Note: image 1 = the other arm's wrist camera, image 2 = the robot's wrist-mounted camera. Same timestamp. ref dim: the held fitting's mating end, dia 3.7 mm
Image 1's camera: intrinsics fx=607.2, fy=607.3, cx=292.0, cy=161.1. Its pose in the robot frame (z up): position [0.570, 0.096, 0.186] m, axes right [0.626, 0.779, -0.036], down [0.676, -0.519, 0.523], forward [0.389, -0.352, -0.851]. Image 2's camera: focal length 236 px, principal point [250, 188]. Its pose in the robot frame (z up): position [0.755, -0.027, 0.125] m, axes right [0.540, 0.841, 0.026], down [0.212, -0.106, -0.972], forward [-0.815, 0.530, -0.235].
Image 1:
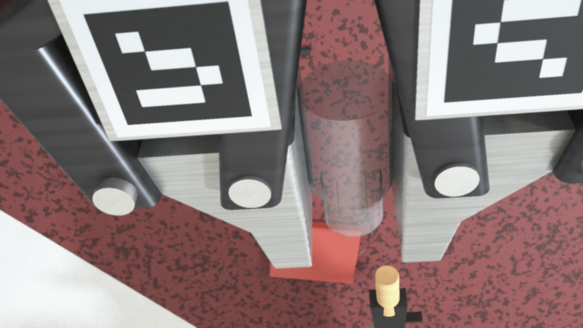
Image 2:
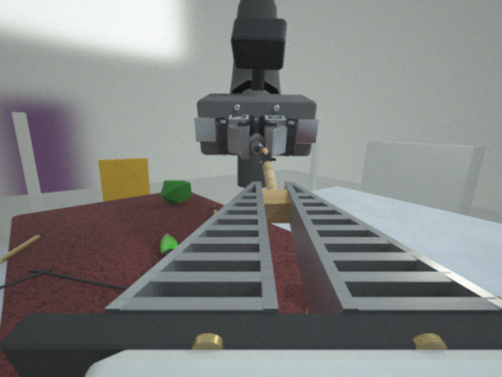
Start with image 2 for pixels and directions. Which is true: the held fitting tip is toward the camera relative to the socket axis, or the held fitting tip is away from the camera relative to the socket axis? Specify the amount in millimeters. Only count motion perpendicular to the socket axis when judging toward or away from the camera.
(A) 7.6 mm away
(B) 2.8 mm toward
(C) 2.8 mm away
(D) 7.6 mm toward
B

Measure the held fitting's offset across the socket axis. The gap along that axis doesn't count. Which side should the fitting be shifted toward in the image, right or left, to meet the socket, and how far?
Left, 5.0 mm

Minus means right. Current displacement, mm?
-5.0 mm

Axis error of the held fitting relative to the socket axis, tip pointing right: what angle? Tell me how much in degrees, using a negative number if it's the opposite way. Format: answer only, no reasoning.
-1

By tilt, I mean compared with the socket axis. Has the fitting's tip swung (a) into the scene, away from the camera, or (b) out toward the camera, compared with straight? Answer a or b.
b

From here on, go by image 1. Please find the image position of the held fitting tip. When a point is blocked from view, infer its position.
[386, 275]

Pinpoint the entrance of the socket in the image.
[353, 215]

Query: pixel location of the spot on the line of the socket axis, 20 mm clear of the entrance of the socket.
[358, 290]

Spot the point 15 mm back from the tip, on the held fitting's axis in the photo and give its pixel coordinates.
[389, 319]

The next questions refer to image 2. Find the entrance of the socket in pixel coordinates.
[257, 150]

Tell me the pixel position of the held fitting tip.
[264, 150]

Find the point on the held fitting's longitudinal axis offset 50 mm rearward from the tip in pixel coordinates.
[272, 190]

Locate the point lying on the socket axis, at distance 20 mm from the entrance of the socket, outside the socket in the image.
[257, 160]

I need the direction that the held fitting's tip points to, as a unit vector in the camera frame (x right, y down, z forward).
[-0.02, -0.52, 0.86]

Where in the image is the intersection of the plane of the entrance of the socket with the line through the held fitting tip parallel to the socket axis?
[264, 145]

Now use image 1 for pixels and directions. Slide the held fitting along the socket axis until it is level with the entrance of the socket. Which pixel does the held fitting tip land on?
[386, 232]
